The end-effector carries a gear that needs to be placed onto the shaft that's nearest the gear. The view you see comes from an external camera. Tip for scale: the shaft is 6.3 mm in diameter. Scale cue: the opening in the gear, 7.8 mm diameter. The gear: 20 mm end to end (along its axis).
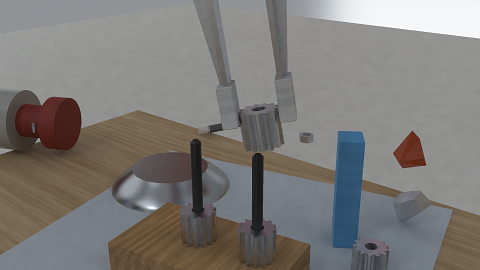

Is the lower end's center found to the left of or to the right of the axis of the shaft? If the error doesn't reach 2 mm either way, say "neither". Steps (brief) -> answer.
Lower end at (264, 145), shaft at (257, 154)
Gap along the axis ≈ 4.9 mm
Pushed straight on, it lands at (264, 153)
Its miss has a component of 6.3 px right
Scale that way ≈ 1.85 px/mm
Offset = 6.3 / 1.85 = 3.4 mm
Answer: Right

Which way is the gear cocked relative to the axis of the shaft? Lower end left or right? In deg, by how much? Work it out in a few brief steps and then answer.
Lower end at (264, 145)
20 mm back along its center line: (258, 109)
If it were straight, that would be at (264, 110)
The difference has a component of 6.2 px left
At about 1.9 px/mm, that's 6.2 / 1.9 = 3.3 mm
Its top leans asin(3.3 / 20) = 9° that way, so its lower end points right
Answer: 9° right

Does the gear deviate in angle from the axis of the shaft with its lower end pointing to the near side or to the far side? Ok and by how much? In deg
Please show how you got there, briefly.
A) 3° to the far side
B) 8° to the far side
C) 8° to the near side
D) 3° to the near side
Lower end at (264, 145)
20 mm back along its center line: (258, 109)
If it were straight, that would be at (264, 110)
The difference has a component of 0.7 px to the far side
At about 0.61 px/mm, that's 0.7 / 0.61 = 1.1 mm
Its top leans asin(1.1 / 20) = 3° that way, so its lower end points to the near side
Answer: D

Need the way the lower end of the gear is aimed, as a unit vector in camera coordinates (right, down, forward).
[0.16, 0.94, 0.29]
